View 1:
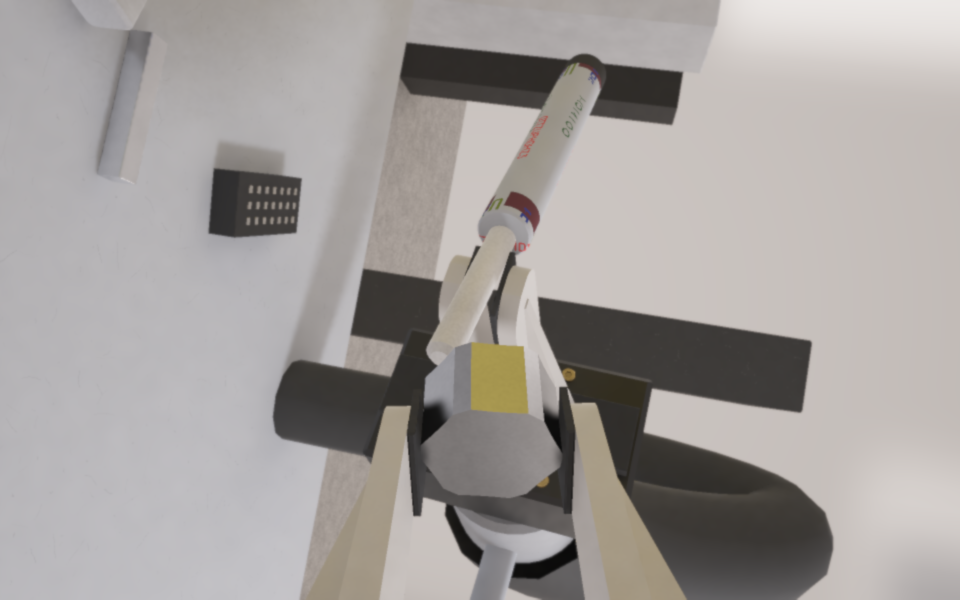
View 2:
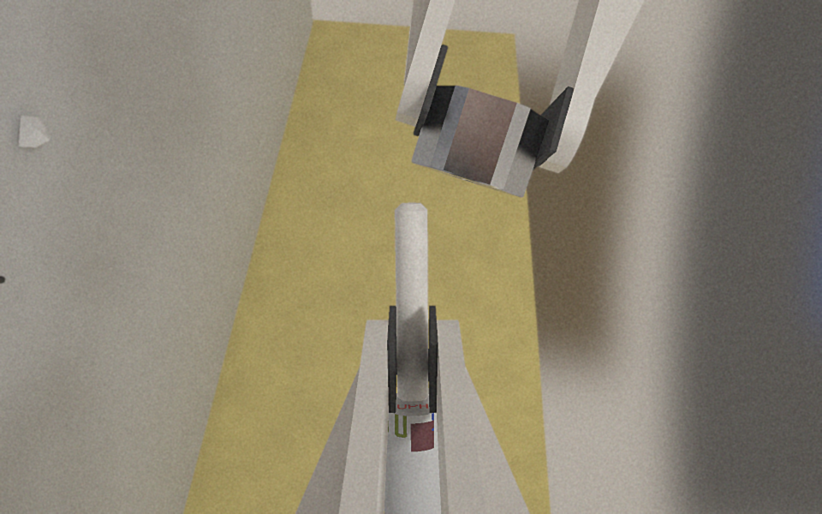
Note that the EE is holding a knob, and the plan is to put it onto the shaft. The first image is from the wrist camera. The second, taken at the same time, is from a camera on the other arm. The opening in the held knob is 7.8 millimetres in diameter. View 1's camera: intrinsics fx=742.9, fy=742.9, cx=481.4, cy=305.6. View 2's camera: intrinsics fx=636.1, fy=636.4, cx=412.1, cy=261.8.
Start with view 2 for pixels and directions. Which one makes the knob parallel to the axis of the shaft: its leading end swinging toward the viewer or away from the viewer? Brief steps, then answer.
If it were straight, the knob would be seen about 88° from end-on
It's seen about 91° from end-on
Its back end leans 91 - 88 = 3° away from the viewer, so its leading end points toward the viewer
So: Away
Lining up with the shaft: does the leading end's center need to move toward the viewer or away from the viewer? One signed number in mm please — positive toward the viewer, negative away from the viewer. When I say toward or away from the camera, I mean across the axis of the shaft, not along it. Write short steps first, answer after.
View 2: leading end at [466, 180], shaft at [411, 203]
View 1: leading end at [490, 387], shaft at [440, 359]
Let g be the gap along the axis, d the offset away from view 2's camera, and s the offset to the right in view 2
s ≈ 12.8 mm
In view 2 it looks 5.2 mm out along the axis: 1.0 g + 0.07 d = 5.2
In view 1 it looks 0.5 mm out along the axis: 0.76 g - 0.62 d - 0.2 s = 0.5
Solving: g = 5.1 mm, d = 1.3 mm
So: 1.3
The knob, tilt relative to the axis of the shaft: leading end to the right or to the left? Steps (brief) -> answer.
Leading end at [466, 180]
10 mm back along its center line: [480, 138]
If it were straight, that would be at [466, 135]
The difference has a component of 13.6 px to the right
At about 4.41 px/mm, that's 13.6 / 4.41 = 3.1 mm
Its back end leans asin(3.1 / 10) = 18° that way, so its leading end points to the left
So: Left
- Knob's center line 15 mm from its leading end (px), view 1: [491, 444]
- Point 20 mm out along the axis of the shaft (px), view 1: [405, 428]
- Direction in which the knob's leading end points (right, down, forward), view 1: [0.00, -0.64, 0.77]
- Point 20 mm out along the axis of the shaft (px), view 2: [410, 114]
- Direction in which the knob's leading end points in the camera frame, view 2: [-0.30, 0.95, 0.13]
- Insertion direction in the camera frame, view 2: [0.01, 0.99, 0.16]
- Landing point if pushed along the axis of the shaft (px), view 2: [466, 202]
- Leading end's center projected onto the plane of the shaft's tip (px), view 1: [497, 370]
